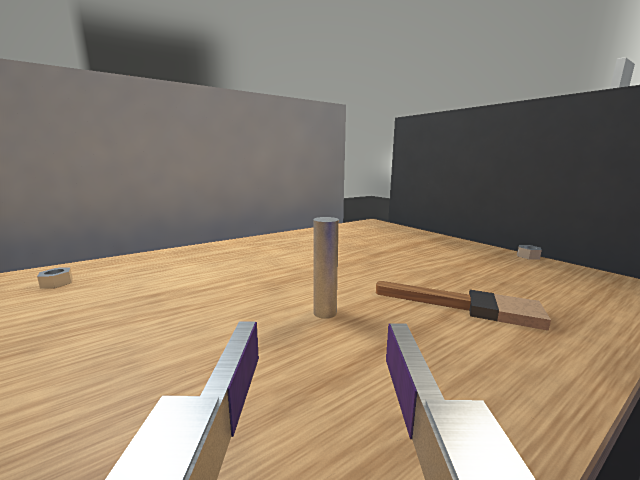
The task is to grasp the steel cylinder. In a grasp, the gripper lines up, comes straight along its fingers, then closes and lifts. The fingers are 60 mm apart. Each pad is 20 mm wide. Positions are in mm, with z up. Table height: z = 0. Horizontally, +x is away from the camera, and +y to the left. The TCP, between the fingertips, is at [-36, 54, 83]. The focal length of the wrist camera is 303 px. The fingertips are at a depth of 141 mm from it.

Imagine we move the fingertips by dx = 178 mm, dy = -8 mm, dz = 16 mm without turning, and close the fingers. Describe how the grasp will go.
It's held firmly, and lifts cleanly.

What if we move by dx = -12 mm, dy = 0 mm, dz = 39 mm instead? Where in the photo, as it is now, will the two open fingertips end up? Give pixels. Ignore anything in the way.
[247, 271] and [399, 272]

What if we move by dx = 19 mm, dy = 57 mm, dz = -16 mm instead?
[161, 346] and [272, 347]

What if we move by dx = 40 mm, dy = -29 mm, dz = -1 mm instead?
[319, 302] and [420, 303]

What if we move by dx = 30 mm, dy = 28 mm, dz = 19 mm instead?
[216, 276] and [326, 277]
